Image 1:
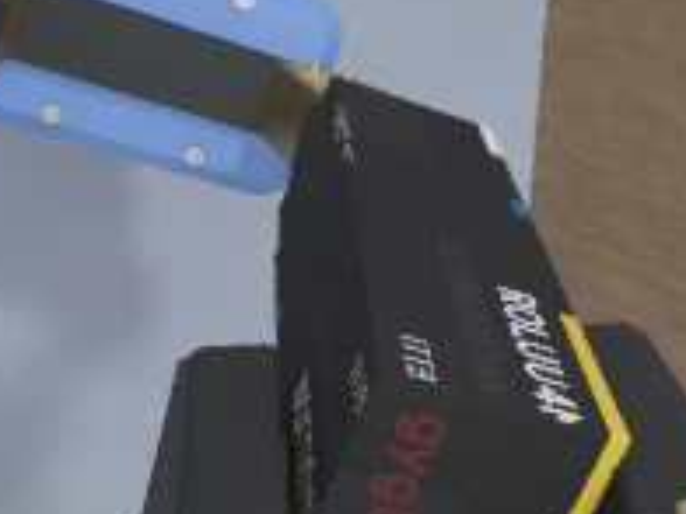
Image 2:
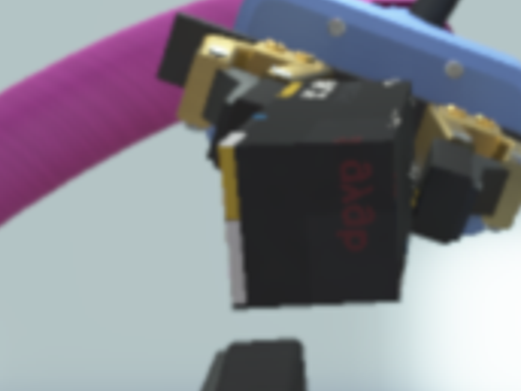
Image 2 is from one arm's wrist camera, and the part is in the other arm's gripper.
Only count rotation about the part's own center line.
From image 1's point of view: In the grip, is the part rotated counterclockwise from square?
No
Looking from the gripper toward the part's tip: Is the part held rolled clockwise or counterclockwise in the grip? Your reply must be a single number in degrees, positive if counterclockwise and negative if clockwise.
-22
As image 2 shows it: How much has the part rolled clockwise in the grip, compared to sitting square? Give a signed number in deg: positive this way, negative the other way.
-22
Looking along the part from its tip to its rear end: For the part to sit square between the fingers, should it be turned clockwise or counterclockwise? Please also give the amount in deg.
Clockwise, 22°
